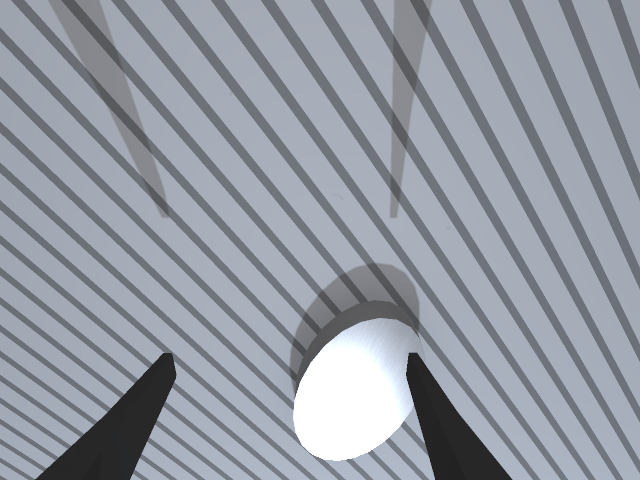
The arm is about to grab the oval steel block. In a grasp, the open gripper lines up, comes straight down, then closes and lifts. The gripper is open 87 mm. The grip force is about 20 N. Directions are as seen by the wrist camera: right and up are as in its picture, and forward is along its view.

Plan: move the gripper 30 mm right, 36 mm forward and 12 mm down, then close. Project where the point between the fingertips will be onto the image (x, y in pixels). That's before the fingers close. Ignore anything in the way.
(359, 362)

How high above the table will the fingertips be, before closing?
8 mm

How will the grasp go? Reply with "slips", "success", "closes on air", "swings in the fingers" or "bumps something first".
success

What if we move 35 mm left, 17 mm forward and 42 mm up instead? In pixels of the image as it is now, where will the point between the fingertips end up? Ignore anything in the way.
(212, 250)

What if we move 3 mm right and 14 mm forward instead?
(301, 351)
